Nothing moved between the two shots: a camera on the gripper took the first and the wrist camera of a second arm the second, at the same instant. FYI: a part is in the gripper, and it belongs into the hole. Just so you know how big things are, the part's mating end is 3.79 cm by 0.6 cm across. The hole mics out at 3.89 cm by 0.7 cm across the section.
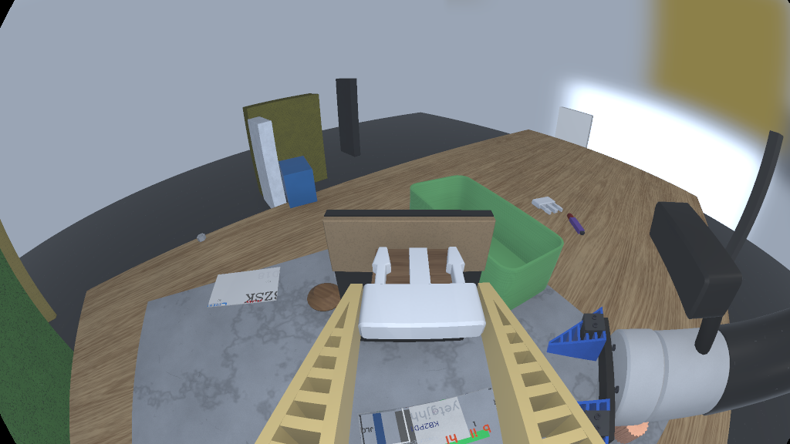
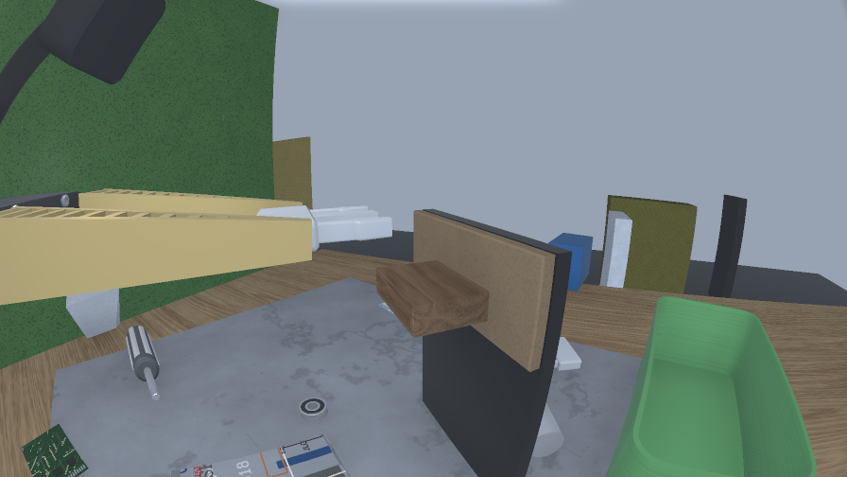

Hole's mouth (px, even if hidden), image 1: (413, 292)
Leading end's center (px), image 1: (417, 252)
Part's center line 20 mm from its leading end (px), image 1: (419, 285)
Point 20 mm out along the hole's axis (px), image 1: (415, 323)
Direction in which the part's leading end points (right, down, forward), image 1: [0.01, -0.54, 0.84]
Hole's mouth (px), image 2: (391, 298)
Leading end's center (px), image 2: (377, 219)
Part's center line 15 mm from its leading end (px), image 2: (335, 222)
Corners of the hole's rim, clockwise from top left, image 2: (377, 274), (410, 309), (410, 328), (378, 289)
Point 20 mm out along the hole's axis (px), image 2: (340, 305)
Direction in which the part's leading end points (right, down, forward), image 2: [0.92, -0.09, 0.39]
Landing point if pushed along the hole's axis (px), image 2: (390, 218)
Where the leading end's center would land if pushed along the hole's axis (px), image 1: (417, 245)

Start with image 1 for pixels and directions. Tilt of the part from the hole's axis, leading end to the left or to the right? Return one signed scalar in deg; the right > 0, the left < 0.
0

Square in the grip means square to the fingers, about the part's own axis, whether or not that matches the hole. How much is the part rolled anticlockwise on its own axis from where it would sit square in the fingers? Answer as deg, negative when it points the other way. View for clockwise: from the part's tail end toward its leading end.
0

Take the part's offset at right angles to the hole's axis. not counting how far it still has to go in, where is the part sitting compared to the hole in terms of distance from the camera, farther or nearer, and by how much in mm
nearer, 31.0 mm

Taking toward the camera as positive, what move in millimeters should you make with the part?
-31.0 mm

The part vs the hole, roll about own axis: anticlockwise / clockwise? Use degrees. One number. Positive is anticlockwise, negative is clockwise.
0

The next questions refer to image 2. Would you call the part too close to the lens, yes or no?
Yes

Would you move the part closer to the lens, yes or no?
No
